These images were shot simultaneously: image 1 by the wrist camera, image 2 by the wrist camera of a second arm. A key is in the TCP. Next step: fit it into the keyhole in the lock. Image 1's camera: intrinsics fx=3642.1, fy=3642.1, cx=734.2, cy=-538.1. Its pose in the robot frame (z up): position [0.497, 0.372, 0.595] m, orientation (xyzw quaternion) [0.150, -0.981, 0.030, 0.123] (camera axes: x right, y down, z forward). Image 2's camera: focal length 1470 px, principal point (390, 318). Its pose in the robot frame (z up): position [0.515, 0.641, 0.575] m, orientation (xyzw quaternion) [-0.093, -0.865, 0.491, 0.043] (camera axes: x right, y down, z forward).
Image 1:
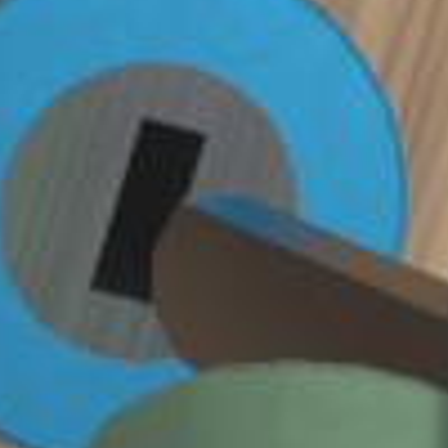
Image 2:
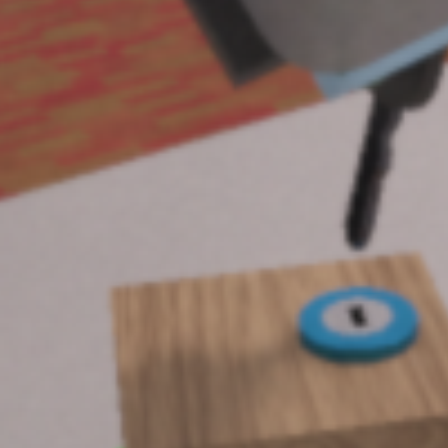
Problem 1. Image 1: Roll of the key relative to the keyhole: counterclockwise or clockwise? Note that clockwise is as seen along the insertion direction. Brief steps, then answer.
Across its tip, its midline runs from (183, 305) to (183, 250)
Matched to the keyhole, that would run from (175, 305) to (191, 250)
So it's rolled about 17° counterclockwise
So: counterclockwise

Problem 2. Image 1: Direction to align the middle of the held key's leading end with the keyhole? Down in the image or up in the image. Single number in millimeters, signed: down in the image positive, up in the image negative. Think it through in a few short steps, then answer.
Tip at (183, 278), keyhole at (148, 211)
Gap along the axis ≈ 15.4 mm
Pushed straight in, it lands at (148, 212)
Its miss has a component of 1.0 px down in the image
Scale that way ≈ 22.02 px/mm
Offset = 1.0 / 22.02 = 0.0 mm
So: 0.0

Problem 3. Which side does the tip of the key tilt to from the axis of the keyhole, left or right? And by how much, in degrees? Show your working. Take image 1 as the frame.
Tip at (183, 278)
10 mm back along its center line: (277, 324)
If it were straight, that would be at (210, 328)
The difference has a component of 68.9 px right
At about 25.72 px/mm, that's 68.9 / 25.72 = 2.7 mm
Its back end leans asin(2.7 / 10) = 16° that way, so its tip points left
So: 16 degrees left

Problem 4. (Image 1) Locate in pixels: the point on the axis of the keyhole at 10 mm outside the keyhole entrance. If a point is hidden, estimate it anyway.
(170, 252)

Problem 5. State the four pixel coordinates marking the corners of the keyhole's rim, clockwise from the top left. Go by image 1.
(142, 116), (208, 134), (154, 306), (88, 288)

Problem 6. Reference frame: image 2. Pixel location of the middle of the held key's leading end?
(355, 247)

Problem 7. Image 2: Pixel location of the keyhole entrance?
(357, 316)

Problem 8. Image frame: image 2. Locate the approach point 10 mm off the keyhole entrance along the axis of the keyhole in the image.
(356, 271)

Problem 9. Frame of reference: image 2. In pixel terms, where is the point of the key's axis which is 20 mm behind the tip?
(378, 149)

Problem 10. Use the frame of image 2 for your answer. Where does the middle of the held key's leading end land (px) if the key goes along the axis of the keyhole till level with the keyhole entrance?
(357, 316)
